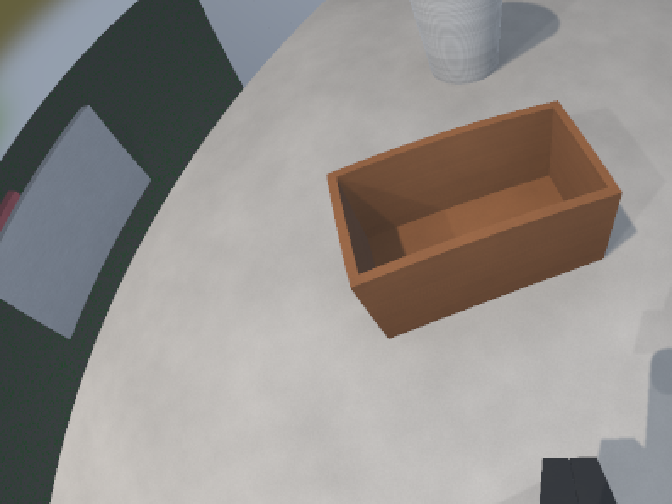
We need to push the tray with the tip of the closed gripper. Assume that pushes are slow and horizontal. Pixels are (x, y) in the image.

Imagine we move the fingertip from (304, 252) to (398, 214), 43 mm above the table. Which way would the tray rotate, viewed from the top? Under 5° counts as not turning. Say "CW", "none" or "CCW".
none

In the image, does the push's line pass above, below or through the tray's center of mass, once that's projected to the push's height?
Through it

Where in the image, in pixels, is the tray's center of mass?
(472, 221)

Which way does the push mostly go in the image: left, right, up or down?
right
